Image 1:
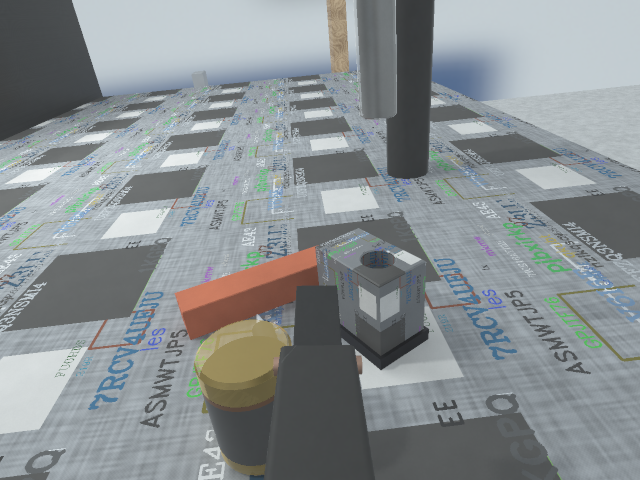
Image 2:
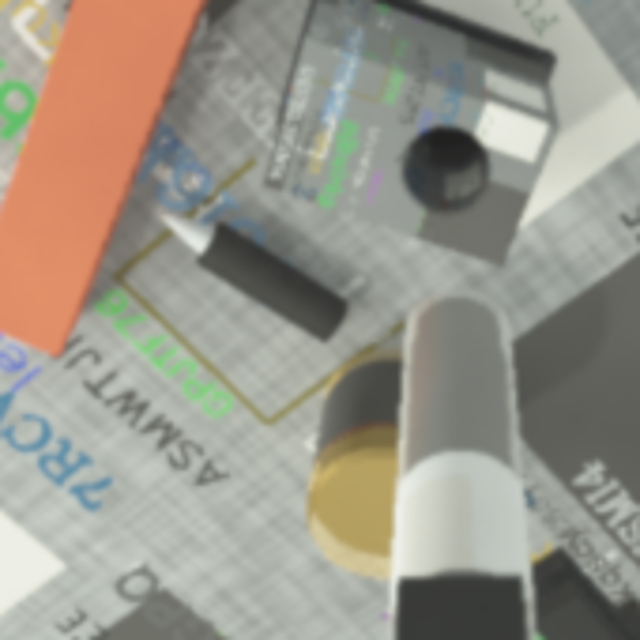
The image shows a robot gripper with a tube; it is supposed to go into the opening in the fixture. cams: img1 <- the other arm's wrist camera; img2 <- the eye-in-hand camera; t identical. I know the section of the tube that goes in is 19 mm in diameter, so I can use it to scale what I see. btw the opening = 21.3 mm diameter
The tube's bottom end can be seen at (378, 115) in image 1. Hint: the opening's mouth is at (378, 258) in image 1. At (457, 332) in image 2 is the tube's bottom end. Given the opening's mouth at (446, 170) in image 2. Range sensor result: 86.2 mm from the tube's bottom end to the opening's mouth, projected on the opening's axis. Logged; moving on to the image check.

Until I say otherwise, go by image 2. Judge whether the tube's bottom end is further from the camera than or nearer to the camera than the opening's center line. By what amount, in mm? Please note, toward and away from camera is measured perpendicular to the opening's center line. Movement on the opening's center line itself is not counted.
0 mm

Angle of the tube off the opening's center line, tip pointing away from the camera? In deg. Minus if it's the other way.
-2

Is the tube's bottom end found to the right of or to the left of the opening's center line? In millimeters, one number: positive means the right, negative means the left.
2

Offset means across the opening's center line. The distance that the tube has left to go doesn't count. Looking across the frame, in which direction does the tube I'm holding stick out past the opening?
To the right.
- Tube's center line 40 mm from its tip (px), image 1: (375, 28)
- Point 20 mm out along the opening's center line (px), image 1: (377, 229)
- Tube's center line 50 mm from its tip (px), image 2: (460, 491)
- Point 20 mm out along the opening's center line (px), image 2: (446, 201)
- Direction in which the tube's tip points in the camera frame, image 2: [-0.02, -0.58, 0.81]
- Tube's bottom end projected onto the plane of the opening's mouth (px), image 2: (455, 169)
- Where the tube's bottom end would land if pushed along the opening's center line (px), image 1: (381, 259)
